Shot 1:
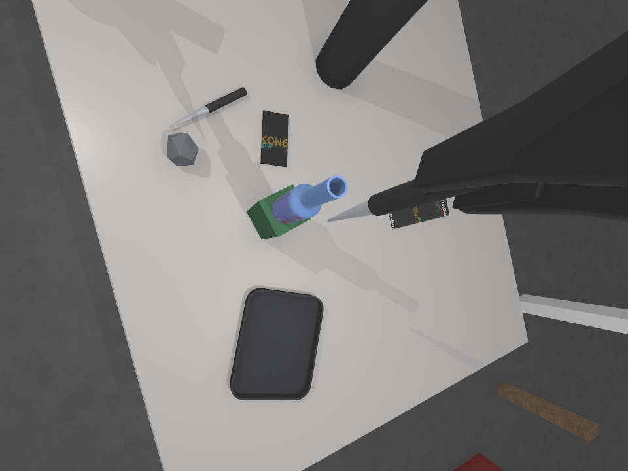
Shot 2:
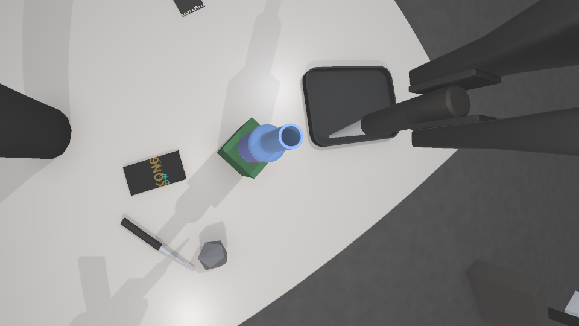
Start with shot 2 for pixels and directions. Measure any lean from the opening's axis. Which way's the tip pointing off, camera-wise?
Away from the camera.

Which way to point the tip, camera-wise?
Toward the camera.

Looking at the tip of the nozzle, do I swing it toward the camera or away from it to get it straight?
Toward

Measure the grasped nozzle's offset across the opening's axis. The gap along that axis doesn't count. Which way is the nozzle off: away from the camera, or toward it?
away

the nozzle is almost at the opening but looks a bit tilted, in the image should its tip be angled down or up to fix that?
its tip should be angled up.

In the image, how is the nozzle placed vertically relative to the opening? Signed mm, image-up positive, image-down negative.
-5.8 mm

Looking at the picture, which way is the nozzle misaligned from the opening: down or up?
Down

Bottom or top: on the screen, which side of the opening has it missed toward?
bottom
